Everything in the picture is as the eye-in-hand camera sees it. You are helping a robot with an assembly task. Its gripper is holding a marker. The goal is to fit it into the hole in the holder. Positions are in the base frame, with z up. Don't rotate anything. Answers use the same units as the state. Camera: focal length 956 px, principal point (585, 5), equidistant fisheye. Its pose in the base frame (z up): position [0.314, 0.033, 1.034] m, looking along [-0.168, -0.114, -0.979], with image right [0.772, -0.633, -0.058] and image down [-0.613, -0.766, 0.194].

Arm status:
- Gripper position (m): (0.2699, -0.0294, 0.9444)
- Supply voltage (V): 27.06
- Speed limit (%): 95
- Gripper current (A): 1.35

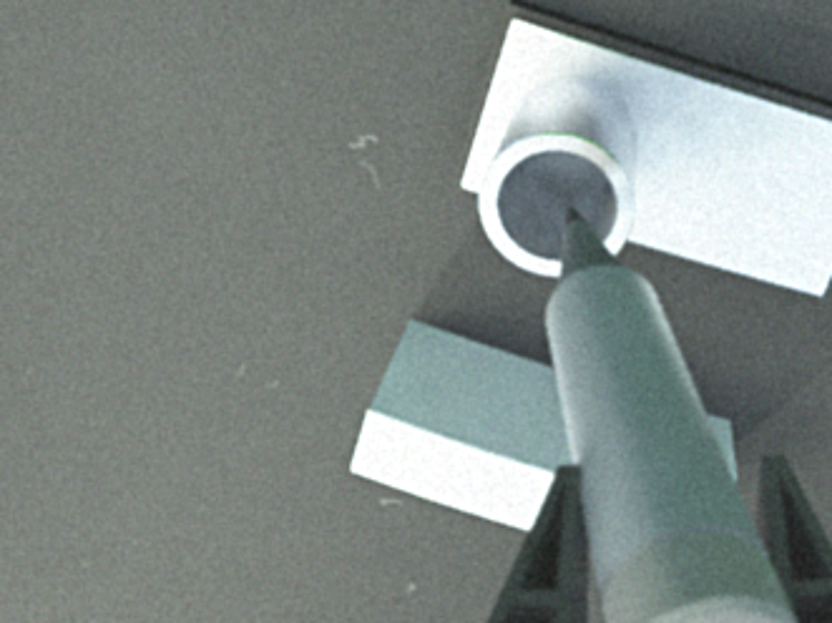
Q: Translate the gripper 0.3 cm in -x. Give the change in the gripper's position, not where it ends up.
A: (-0.0030, 0.0000, 0.0000)

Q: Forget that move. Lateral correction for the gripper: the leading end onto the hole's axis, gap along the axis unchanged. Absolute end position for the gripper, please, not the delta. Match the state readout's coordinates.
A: (0.2680, -0.0271, 0.9444)
